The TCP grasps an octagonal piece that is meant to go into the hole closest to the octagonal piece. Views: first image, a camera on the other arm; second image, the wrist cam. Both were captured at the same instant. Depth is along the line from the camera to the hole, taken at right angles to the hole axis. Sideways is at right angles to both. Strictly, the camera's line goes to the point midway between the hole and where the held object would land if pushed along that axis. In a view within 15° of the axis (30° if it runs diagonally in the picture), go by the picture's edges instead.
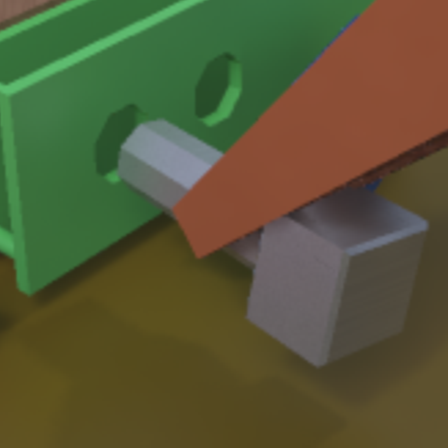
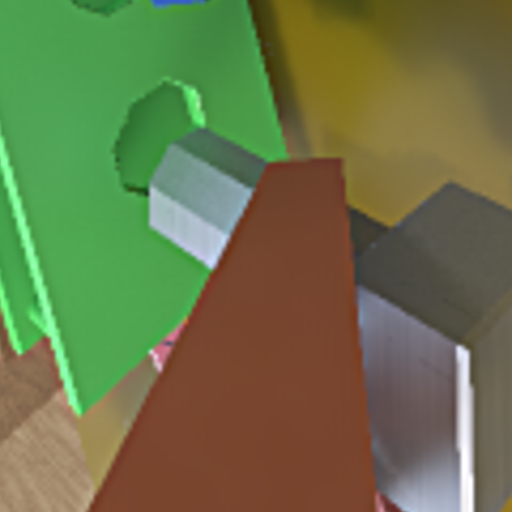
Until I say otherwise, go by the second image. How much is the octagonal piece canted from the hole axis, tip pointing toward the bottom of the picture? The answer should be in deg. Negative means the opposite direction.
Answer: -1
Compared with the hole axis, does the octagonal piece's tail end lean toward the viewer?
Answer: No
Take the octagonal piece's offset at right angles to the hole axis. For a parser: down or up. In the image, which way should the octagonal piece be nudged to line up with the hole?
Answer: up
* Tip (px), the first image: (146, 154)
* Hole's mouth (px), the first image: (122, 143)
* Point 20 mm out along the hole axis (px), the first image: (188, 172)
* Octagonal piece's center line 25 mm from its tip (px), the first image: (225, 202)
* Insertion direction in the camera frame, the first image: [-0.69, -0.25, 0.68]
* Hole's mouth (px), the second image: (161, 138)
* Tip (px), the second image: (188, 181)
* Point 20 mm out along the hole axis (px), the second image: (228, 173)
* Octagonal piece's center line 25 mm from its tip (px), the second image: (292, 245)
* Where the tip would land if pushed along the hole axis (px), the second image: (154, 162)
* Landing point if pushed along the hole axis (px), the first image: (112, 140)
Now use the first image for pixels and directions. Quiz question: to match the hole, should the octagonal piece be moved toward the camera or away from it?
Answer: Away from it
